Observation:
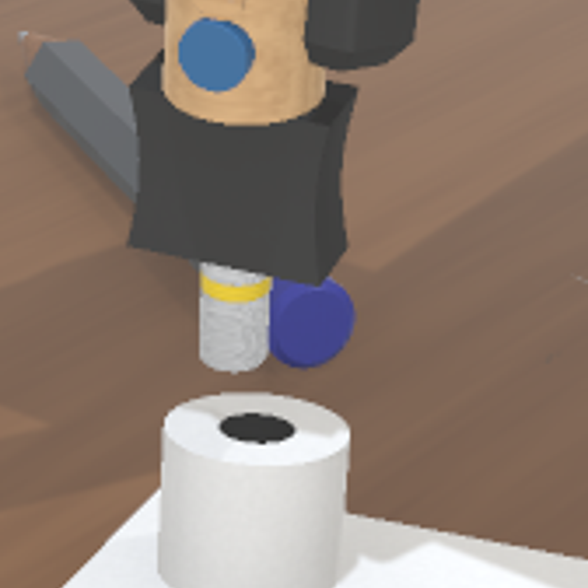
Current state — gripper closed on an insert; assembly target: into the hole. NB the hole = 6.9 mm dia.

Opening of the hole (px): (256, 428)

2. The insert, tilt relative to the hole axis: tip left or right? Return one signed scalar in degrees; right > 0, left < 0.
0.9

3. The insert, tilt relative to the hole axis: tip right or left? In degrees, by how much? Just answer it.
Right, 0.9°

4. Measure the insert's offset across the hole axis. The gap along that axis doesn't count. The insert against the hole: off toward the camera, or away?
away
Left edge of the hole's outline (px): (218, 426)

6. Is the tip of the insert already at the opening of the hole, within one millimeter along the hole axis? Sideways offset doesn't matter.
No
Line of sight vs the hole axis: 67.4°

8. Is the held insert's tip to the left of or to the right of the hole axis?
Left

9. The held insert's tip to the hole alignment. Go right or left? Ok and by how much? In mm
Right, 2.6 mm
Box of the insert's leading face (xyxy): [198, 336, 266, 372]
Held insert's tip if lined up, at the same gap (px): (261, 365)
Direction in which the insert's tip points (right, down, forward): [0.02, 0.79, 0.62]
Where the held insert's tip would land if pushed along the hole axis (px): (228, 416)
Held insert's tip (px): (232, 354)

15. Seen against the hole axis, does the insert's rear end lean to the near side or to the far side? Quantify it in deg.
Near side, 11.1°

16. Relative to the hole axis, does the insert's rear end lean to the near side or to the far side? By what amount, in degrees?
Near side, 11.1°
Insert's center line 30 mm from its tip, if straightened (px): (253, 20)
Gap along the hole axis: 6.0 mm
